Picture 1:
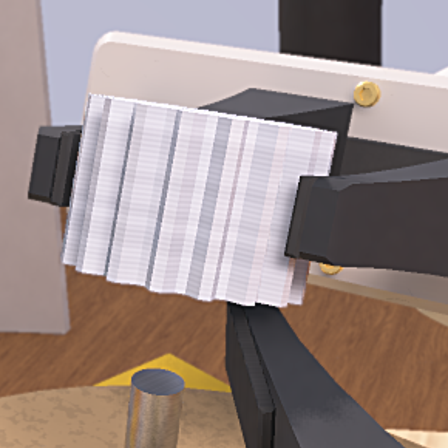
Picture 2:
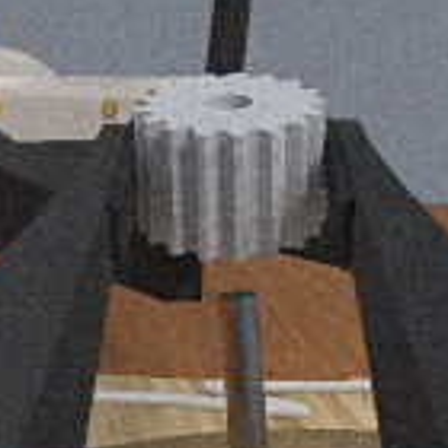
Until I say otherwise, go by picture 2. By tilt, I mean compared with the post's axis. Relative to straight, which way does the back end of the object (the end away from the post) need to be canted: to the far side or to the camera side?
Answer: Far side

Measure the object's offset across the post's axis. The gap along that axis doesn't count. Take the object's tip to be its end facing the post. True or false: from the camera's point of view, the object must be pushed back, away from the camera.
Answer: True

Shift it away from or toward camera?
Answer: Away

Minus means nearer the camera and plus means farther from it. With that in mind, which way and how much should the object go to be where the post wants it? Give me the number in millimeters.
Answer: +3.5 mm

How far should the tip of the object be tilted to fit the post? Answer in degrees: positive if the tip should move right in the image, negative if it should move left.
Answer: +4°

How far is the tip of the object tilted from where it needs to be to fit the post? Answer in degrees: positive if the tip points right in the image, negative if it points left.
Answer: -4°

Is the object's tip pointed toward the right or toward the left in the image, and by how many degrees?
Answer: Toward the left, 4°
